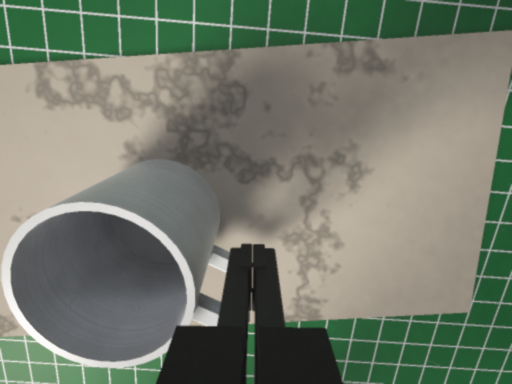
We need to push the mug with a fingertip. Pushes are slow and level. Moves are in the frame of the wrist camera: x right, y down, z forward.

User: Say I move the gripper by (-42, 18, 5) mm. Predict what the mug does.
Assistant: It slides, and turns clockwise by about 15° (seen from above).

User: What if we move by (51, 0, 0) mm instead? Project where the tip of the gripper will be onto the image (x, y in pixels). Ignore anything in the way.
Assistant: (354, 264)

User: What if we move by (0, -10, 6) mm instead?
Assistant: (252, 243)

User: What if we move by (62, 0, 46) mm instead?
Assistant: (348, 247)
